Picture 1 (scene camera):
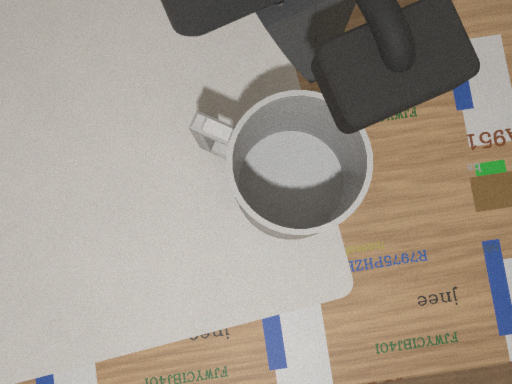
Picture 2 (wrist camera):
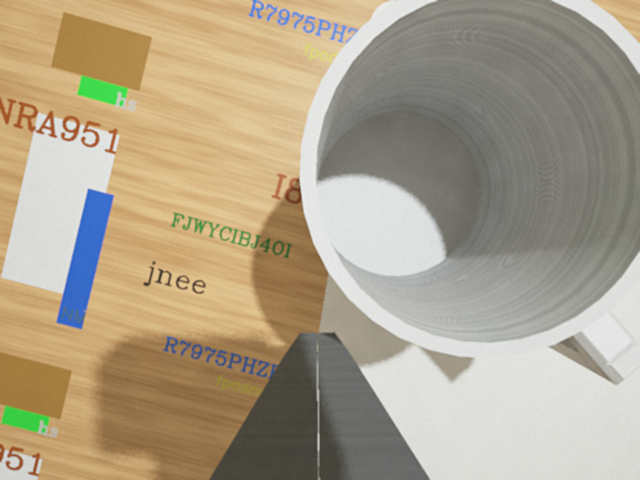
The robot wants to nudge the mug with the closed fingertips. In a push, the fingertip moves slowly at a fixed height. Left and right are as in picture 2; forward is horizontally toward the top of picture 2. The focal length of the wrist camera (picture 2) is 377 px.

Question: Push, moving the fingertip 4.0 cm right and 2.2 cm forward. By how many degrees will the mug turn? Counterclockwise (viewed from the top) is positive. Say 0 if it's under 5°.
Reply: 19

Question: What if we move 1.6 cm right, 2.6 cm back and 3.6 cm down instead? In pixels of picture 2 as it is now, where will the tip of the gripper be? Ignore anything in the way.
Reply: (353, 372)

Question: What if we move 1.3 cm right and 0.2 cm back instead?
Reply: (356, 349)

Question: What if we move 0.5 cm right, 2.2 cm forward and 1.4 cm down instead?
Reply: (330, 272)

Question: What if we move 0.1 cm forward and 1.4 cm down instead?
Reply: (317, 326)

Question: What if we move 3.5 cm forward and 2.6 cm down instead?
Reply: (317, 237)
